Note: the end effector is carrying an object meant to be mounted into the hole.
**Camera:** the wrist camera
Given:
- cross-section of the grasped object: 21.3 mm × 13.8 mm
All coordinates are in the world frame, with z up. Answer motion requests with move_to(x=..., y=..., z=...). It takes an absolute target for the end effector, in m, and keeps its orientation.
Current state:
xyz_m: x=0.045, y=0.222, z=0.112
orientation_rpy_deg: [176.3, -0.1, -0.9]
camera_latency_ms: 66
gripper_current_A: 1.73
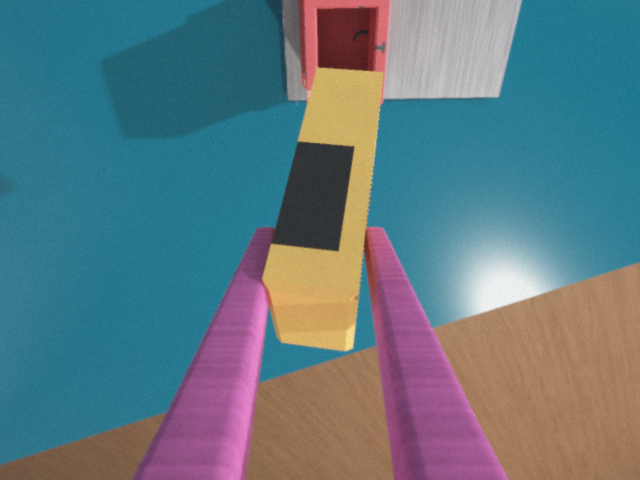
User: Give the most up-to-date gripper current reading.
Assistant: 1.73 A

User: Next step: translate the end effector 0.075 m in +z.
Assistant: move_to(x=0.045, y=0.222, z=0.187)
